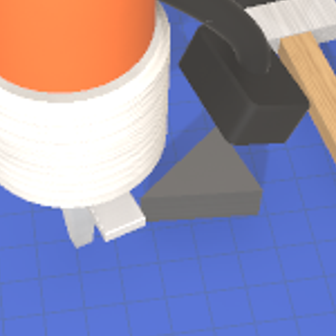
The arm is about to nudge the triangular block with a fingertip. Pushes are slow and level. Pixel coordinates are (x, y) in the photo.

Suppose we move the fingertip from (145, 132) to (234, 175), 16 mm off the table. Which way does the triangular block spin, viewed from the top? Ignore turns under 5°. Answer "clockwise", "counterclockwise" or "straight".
clockwise
